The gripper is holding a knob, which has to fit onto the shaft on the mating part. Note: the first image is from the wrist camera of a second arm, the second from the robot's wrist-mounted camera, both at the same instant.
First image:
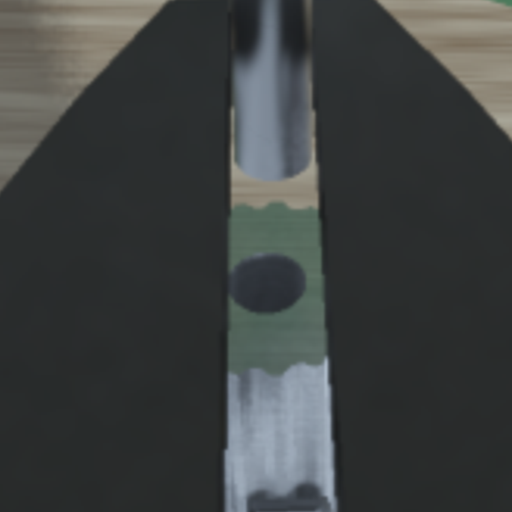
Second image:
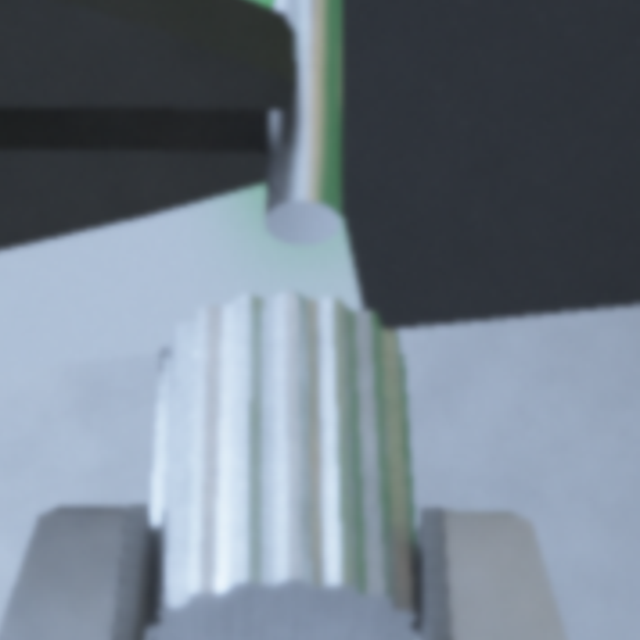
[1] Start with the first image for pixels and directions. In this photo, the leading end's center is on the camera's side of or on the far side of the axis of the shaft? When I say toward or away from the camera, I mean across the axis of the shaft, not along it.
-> camera's side
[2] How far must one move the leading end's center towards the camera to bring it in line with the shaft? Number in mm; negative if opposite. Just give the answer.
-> -1.1
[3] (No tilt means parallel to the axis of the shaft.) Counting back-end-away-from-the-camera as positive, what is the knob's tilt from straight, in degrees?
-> 2 degrees
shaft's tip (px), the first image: [273, 154]
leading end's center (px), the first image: [266, 282]
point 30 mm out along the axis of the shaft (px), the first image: [279, 432]
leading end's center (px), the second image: [282, 360]
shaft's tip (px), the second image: [302, 223]
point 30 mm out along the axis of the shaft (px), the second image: [292, 606]
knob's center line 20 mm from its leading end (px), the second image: [284, 633]
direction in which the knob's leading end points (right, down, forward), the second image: [-0.01, -0.75, 0.66]
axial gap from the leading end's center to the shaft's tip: 11.6 mm
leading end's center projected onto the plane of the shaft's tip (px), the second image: [286, 227]
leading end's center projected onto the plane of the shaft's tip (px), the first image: [263, 164]
